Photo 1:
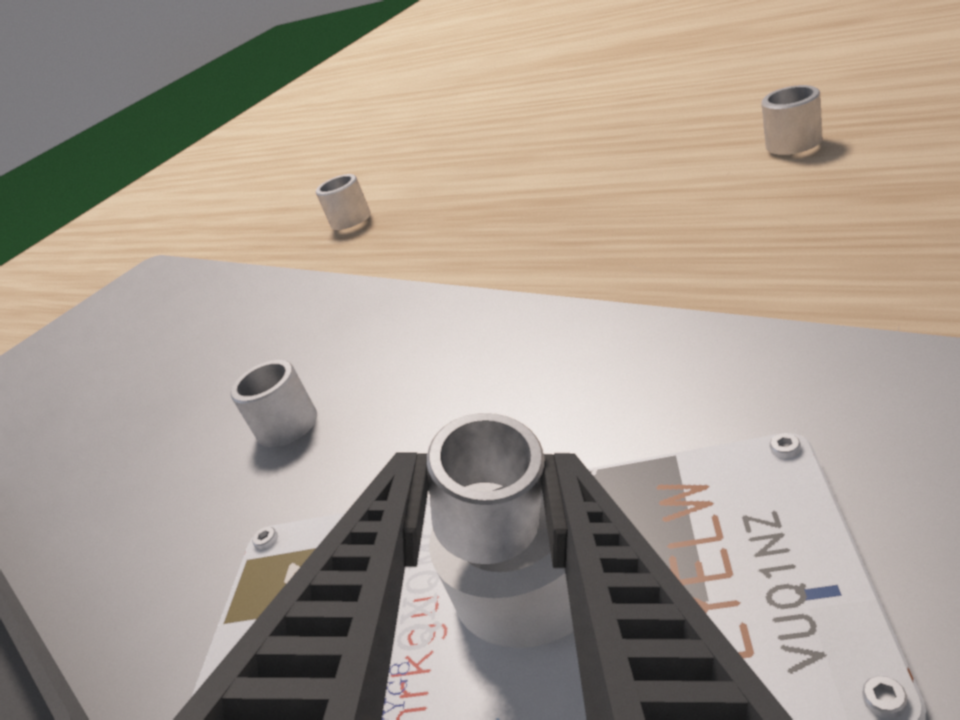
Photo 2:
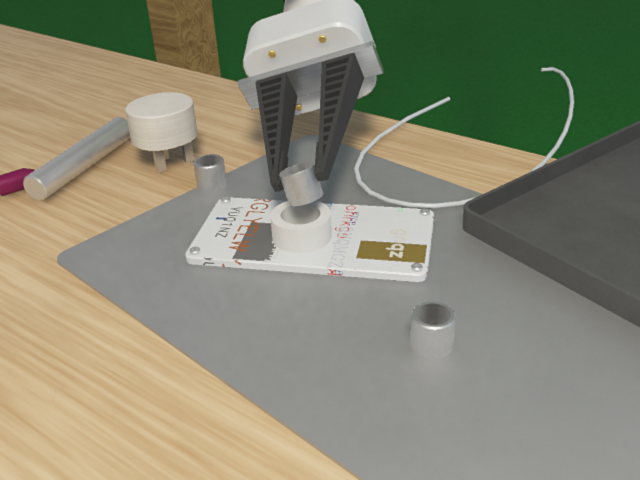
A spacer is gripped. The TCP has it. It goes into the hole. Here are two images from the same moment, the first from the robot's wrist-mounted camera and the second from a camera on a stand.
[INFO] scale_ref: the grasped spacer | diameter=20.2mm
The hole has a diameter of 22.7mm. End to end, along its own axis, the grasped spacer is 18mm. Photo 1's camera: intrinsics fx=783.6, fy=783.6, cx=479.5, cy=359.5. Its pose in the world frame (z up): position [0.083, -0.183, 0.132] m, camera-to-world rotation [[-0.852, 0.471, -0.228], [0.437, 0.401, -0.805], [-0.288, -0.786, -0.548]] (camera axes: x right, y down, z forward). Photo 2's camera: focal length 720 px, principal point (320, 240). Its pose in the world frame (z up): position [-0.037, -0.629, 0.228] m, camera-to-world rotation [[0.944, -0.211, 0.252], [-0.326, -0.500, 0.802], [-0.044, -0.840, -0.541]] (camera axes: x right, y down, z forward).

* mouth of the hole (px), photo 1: (511, 525)
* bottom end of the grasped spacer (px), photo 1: (485, 516)
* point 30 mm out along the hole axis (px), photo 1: (465, 410)
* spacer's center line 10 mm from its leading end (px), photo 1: (485, 483)
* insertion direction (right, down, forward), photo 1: [0.29, 0.79, 0.55]
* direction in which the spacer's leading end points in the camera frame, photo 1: [0.00, 0.72, 0.69]
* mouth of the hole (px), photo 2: (300, 213)
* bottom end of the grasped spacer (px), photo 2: (306, 198)
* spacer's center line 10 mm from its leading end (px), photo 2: (300, 182)
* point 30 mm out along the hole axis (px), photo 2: (297, 166)
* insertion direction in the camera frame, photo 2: [0.04, 0.84, 0.54]
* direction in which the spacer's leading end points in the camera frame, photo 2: [0.30, 0.89, 0.34]
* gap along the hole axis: 8 mm
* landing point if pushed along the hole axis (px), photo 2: (306, 210)
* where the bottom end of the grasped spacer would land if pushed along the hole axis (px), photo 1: (496, 543)
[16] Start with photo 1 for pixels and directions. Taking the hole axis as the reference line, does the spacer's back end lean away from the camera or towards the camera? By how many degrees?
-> 13 degrees towards
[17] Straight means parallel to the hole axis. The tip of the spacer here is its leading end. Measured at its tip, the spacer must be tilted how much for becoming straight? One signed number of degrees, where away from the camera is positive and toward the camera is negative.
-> -13°
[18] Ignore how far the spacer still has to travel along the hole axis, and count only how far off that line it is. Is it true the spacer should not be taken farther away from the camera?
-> No
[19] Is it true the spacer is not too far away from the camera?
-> Yes
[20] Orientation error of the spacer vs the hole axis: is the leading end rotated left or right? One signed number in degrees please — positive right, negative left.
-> -13
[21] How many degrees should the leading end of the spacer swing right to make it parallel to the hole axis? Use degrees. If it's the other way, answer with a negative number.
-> 13
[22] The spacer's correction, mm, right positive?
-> 4 mm
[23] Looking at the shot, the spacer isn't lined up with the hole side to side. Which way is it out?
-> Left
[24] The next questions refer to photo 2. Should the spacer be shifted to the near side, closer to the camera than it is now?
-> Yes
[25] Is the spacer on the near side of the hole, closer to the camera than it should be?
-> No
